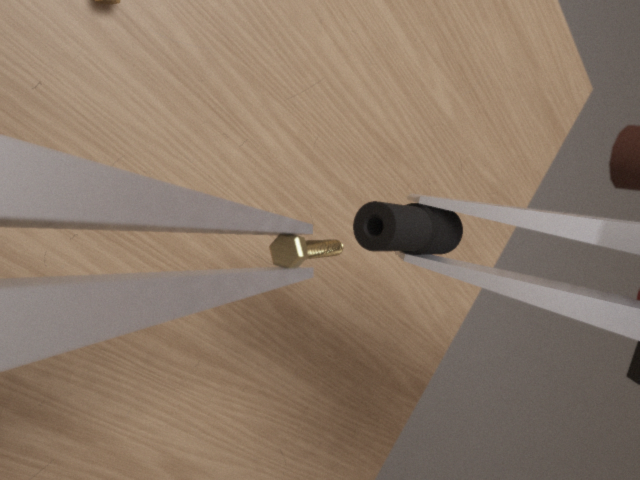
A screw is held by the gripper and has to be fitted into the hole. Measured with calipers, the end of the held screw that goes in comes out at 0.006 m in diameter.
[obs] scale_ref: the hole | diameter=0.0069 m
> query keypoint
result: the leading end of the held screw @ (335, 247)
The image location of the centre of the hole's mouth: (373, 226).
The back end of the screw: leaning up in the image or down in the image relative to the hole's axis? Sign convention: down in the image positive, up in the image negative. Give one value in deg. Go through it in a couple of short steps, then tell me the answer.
Leading end at (335, 247)
30 mm back along its center line: (303, 249)
If it were straight, that would be at (279, 247)
The difference has a component of 1.3 px down in the image
At about 3.23 px/mm, that's 1.3 / 3.23 = 0.4 mm
Its back end leans asin(0.4 / 30) = 1° that way, so its leading end points up in the image
Answer: 1

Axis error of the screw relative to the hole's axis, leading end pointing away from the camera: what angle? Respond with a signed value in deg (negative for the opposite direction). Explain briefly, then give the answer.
If it were straight, the screw would be seen about 36° from end-on
It's seen about 19° from end-on
Its back end leans 36 - 19 = 17° towards the camera, so its leading end points away from the camera
Answer: 17

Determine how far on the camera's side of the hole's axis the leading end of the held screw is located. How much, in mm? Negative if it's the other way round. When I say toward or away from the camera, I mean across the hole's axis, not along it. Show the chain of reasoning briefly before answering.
Leading end at (335, 247), hole at (373, 226)
Gap along the axis ≈ 2.8 mm
Pushed straight in, it lands at (340, 247)
Its miss has a component of 32.7 px away from the camera
Scale that way ≈ 2.33 px/mm
Offset = 32.7 / 2.33 = 14.0 mm
Answer: -14.0
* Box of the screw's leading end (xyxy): [328, 239, 343, 255]
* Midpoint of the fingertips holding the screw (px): (295, 251)
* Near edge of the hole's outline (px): (382, 226)
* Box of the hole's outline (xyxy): [365, 216, 382, 236]
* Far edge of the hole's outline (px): (365, 226)
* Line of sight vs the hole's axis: 32 degrees
